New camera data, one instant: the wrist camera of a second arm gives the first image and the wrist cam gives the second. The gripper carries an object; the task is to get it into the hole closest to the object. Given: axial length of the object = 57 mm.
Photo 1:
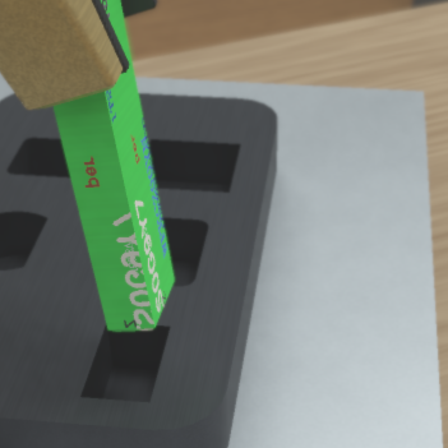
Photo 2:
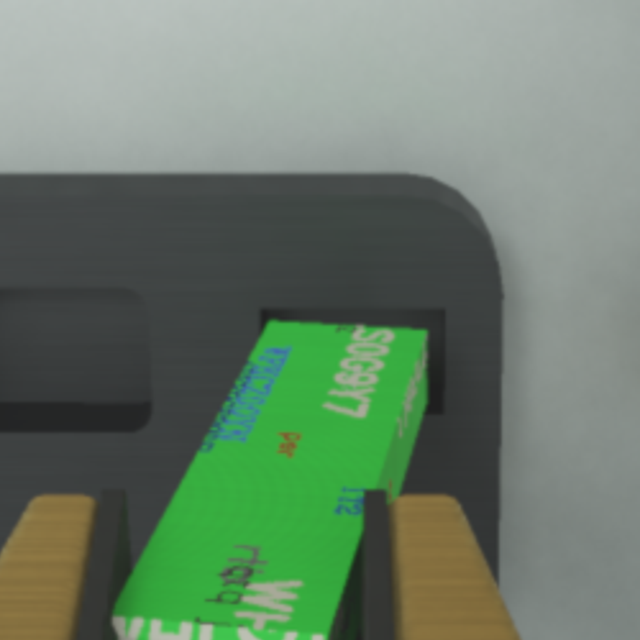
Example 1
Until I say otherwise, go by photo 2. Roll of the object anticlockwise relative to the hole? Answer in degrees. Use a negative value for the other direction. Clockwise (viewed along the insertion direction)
-0.5
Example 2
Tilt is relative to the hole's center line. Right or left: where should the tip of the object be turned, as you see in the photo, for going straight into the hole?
left
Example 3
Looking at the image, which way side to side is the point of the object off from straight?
Right
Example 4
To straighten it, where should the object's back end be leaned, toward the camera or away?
It should be leaned toward the camera.
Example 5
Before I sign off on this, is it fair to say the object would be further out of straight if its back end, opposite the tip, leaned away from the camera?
Yes
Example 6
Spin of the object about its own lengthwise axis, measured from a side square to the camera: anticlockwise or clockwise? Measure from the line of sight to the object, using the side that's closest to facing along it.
anticlockwise
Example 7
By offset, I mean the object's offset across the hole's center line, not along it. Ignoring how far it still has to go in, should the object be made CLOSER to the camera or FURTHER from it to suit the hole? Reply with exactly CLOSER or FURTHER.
FURTHER
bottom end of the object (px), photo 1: (143,309)
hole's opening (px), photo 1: (127,360)
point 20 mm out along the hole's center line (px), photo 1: (116,267)
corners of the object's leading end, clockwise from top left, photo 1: (136,289), (169,287), (151,330), (116,331)
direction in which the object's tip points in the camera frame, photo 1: [0.12, 0.83, 0.55]
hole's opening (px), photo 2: (352,361)
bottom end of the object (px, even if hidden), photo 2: (349,357)
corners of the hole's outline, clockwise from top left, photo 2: (259,308), (445,308), (444,414), (261,413)
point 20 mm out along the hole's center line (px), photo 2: (347,418)
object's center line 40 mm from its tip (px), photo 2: (265,559)
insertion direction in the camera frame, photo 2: [0.04, -0.25, 0.97]
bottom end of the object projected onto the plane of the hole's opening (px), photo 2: (352,327)
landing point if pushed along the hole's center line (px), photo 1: (148,361)
